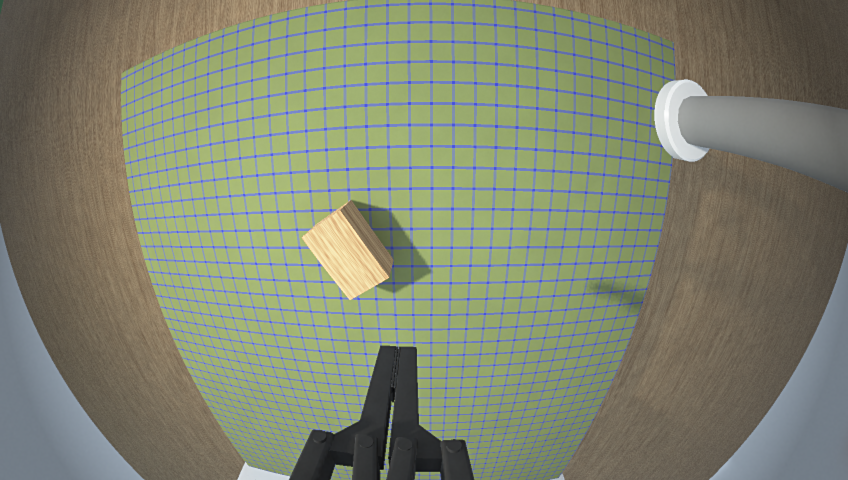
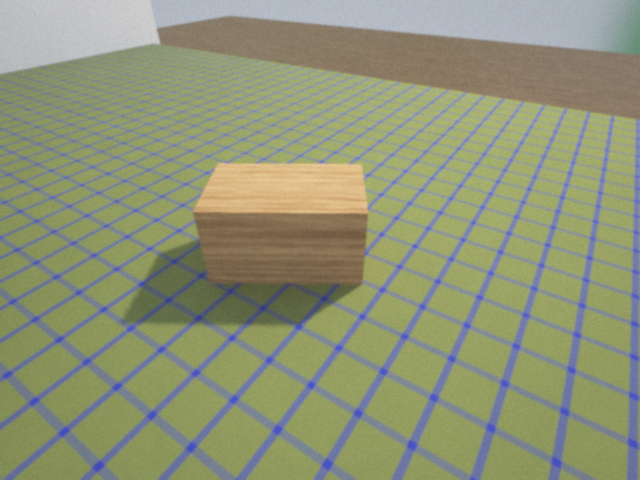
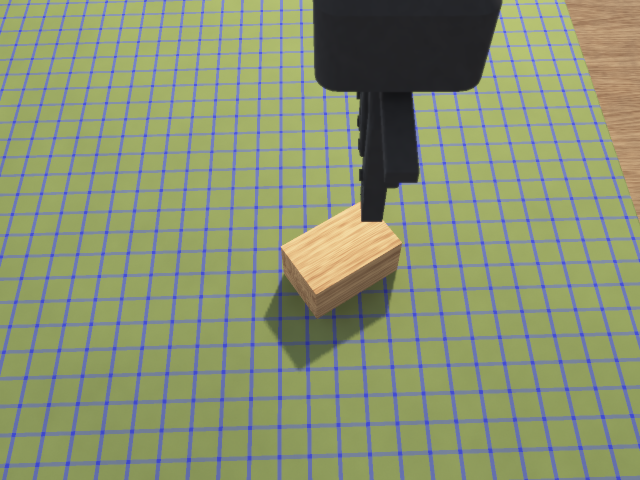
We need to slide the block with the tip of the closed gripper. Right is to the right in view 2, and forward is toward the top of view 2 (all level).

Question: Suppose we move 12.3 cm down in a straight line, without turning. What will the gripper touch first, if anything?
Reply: Nothing
